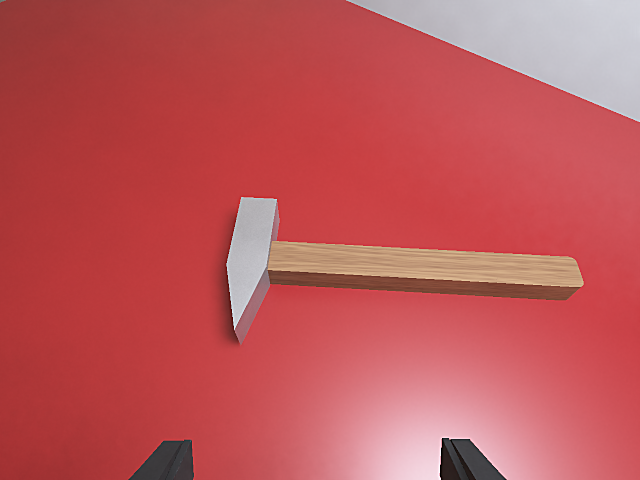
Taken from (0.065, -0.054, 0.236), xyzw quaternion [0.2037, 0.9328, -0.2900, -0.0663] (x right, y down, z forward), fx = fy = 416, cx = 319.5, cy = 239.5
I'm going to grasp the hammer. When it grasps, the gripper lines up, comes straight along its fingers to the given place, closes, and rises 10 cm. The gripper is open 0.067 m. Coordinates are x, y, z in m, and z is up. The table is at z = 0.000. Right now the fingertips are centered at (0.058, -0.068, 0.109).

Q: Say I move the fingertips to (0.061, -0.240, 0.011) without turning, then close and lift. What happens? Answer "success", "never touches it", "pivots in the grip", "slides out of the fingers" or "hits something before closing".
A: hits something before closing

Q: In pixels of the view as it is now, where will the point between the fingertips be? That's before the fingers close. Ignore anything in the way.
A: (206, 220)
